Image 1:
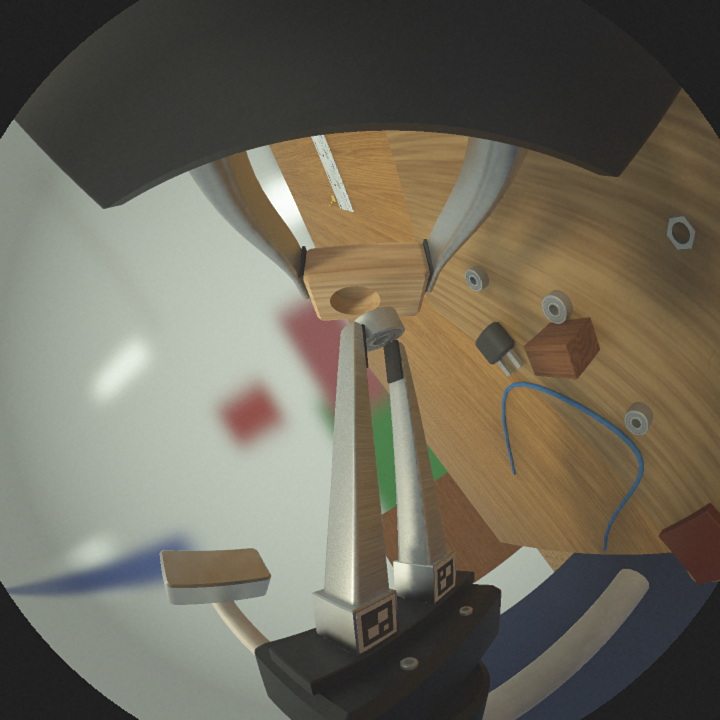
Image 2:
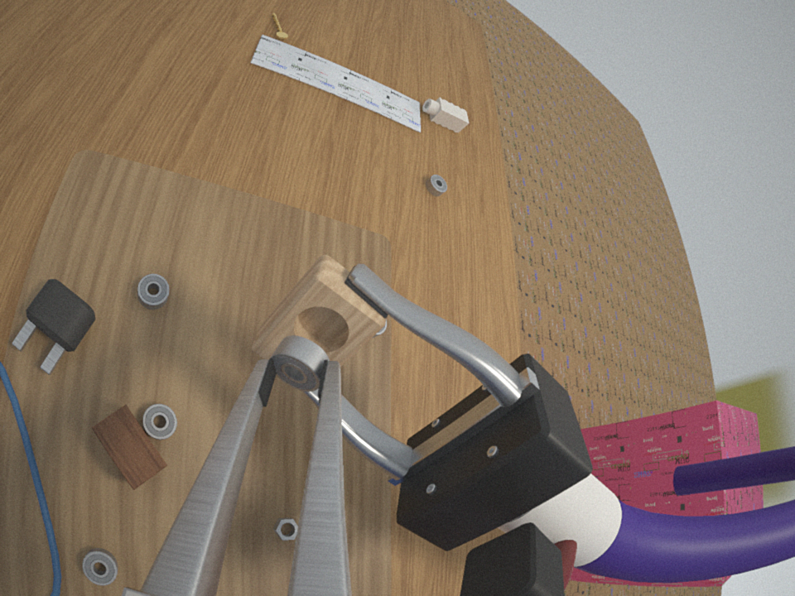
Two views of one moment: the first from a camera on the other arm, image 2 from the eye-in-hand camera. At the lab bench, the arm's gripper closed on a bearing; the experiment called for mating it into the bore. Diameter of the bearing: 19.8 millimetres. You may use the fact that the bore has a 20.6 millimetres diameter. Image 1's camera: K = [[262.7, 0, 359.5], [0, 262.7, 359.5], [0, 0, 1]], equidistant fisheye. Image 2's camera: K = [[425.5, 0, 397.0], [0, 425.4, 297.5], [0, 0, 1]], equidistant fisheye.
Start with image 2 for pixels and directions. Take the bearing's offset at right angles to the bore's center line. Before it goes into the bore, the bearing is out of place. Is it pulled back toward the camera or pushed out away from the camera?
Pushed out

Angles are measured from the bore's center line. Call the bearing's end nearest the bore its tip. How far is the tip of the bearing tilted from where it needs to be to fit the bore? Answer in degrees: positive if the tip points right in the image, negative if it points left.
+14°

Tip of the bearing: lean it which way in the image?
Left

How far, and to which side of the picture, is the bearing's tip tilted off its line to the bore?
14° to the right

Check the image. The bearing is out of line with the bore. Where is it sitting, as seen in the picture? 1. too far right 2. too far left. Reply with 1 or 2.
2

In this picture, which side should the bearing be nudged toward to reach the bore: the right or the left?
It should be nudged toward the right.

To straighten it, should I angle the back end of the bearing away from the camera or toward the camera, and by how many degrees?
Toward the camera, 16 degrees

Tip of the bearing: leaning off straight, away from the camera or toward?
Toward

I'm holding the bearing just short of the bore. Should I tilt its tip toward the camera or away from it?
Away from the camera.
